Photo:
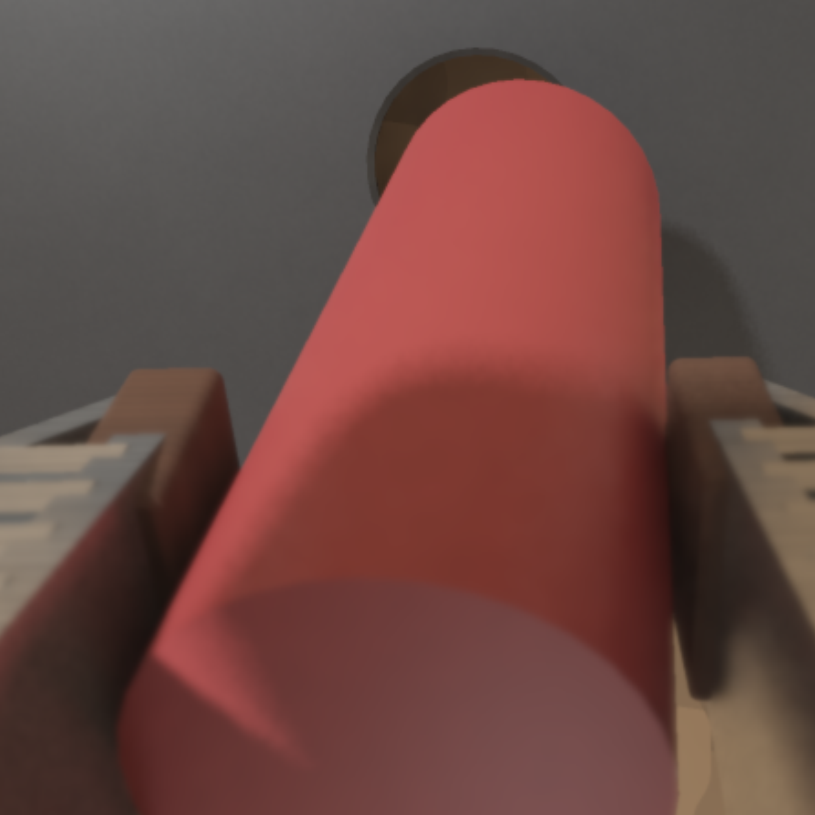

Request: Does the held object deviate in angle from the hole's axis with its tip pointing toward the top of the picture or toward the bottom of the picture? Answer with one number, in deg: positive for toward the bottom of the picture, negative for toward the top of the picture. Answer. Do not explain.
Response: -10

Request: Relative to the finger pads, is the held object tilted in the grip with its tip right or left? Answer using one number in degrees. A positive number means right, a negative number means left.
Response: 6

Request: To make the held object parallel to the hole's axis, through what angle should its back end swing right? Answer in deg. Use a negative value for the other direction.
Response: 6

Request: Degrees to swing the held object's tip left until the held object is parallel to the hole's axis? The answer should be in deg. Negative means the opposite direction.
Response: 6

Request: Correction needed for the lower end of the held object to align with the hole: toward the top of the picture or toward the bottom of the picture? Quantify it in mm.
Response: 0 mm

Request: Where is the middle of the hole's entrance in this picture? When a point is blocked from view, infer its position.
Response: (483, 172)

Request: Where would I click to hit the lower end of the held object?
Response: (527, 218)

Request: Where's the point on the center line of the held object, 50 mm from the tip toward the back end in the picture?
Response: (467, 490)

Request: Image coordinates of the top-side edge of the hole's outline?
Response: (477, 55)

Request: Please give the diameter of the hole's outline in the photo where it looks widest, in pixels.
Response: 226 px

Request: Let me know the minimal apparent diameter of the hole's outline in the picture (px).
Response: 215 px

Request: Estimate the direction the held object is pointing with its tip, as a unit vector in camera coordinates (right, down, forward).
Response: [0.03, -0.60, 0.80]

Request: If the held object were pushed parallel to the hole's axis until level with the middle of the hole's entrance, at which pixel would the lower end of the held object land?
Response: (522, 169)

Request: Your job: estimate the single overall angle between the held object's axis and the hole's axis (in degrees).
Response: 12°
